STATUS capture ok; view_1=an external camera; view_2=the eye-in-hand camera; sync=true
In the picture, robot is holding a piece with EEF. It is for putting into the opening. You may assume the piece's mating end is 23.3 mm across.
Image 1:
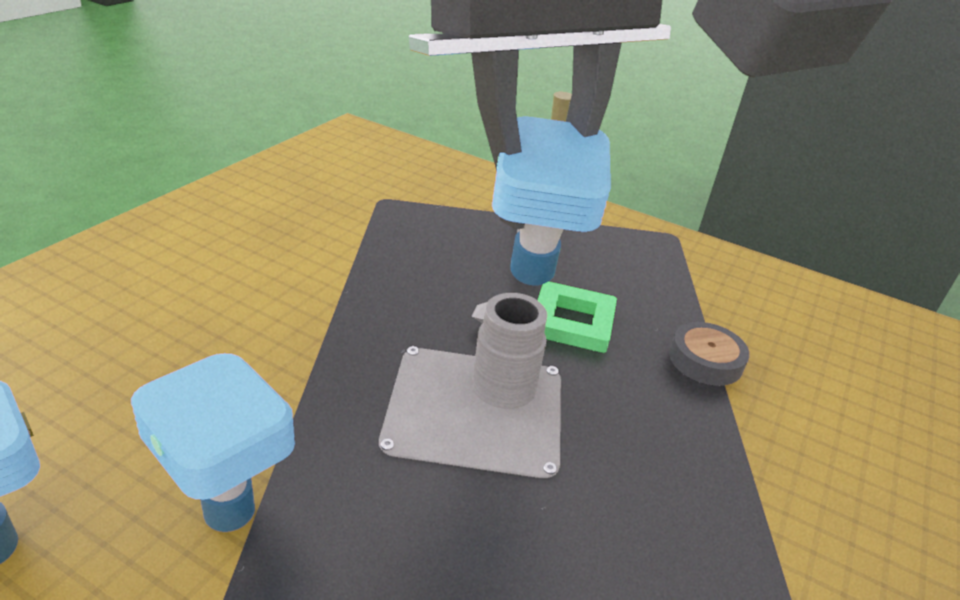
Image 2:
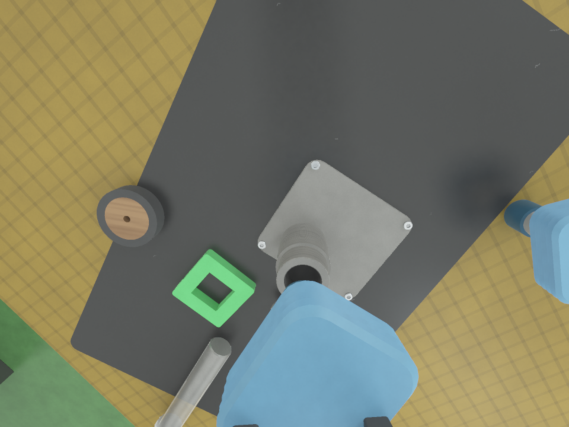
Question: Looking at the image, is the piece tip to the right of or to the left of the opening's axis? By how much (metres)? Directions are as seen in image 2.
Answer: 0.0001 m left
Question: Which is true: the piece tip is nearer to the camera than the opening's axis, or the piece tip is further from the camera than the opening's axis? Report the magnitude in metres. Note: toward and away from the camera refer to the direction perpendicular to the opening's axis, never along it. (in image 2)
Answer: 0.0080 m nearer
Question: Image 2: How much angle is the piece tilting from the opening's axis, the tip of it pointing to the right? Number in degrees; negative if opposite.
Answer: -4.1
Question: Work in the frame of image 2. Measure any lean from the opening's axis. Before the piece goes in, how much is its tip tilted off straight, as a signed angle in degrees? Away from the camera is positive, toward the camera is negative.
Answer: +7.6°
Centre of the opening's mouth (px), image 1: (516, 310)
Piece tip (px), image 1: (532, 270)
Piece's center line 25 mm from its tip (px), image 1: (539, 233)
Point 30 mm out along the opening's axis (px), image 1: (524, 265)
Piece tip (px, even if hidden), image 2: (302, 299)
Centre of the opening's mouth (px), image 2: (302, 281)
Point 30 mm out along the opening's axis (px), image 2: (302, 309)
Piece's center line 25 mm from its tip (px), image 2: (305, 324)
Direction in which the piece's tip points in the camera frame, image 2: [-0.01, -0.19, 0.98]
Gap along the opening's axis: 0.0318 m
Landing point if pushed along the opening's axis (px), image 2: (302, 270)
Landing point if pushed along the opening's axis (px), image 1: (523, 319)
